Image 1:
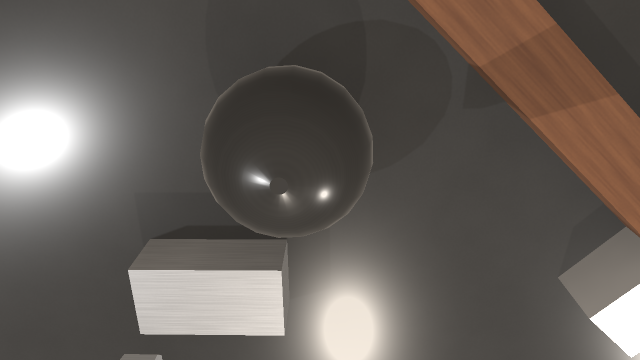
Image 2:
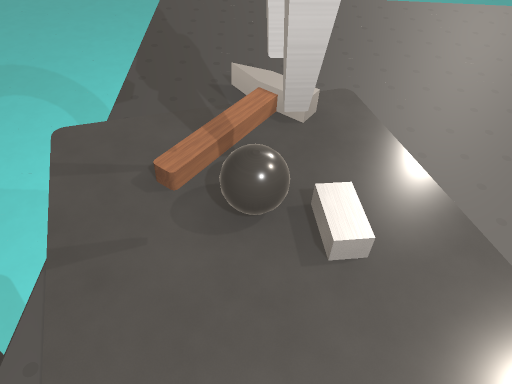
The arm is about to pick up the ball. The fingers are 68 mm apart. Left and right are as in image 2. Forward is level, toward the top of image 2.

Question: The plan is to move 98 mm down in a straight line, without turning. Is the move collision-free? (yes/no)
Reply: no
